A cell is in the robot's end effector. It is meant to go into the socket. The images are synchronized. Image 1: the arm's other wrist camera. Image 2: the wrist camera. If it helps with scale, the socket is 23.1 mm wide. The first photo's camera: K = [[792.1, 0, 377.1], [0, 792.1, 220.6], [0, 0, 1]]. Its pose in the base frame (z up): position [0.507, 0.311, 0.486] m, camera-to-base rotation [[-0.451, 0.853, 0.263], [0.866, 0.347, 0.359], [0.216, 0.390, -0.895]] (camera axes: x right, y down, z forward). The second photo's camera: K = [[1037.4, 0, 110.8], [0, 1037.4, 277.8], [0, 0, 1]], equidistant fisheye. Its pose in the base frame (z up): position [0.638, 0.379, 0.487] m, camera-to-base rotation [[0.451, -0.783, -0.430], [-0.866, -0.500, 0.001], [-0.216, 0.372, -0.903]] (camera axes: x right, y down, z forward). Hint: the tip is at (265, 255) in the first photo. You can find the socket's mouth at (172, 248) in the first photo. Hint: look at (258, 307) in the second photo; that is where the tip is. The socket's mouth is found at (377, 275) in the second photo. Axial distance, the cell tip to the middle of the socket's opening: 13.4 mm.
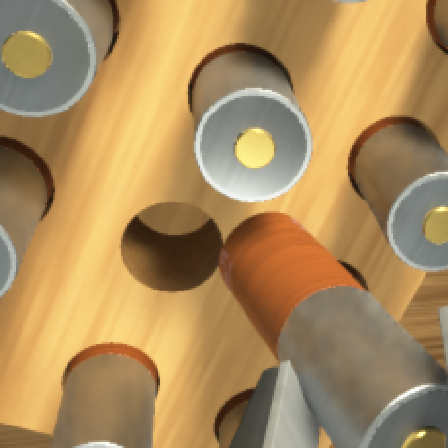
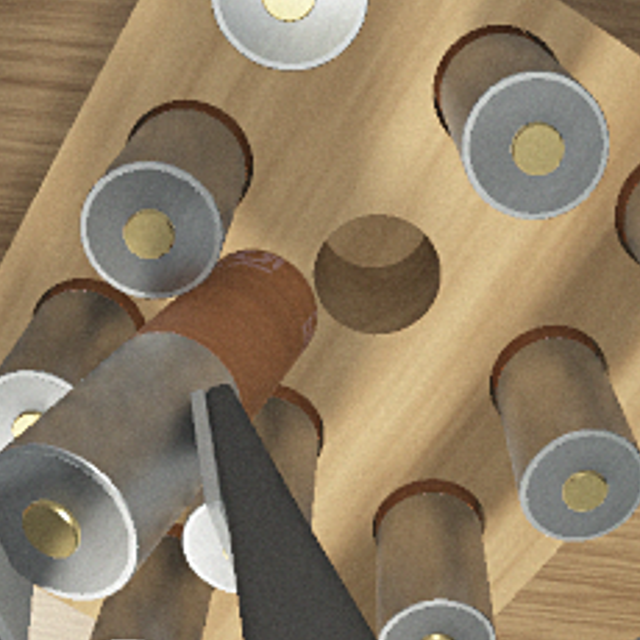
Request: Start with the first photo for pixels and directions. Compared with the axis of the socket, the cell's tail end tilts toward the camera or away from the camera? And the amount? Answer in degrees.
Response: away, 1°
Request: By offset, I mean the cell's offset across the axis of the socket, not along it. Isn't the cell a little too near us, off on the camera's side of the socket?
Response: Yes
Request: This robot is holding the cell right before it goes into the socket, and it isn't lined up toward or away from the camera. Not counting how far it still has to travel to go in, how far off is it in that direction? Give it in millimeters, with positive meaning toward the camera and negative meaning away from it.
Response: +2.4 mm
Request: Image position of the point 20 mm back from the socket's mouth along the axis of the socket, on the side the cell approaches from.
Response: (171, 288)
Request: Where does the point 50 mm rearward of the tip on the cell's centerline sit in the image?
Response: (363, 375)
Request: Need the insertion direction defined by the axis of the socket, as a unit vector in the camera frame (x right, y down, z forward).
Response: [-0.22, -0.39, 0.90]
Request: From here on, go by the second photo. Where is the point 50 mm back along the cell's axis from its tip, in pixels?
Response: (130, 445)
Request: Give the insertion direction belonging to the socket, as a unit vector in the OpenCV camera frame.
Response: [0.22, -0.37, 0.90]
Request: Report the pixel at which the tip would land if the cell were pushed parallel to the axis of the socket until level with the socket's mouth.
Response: (264, 278)
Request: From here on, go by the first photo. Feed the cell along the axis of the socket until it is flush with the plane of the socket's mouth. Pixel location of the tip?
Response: (260, 231)
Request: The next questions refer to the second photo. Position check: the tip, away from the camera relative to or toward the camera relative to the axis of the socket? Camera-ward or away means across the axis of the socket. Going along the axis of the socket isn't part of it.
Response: away
